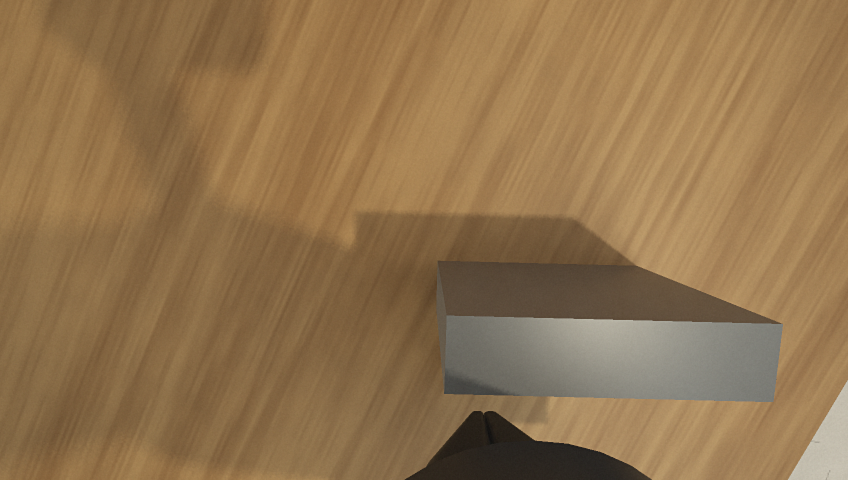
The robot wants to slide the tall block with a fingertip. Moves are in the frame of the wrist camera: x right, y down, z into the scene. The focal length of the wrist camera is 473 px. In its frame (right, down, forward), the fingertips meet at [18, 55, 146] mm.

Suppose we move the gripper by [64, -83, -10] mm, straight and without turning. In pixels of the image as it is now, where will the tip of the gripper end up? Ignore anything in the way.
[712, 142]

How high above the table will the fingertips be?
9 mm

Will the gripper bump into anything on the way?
Yes.
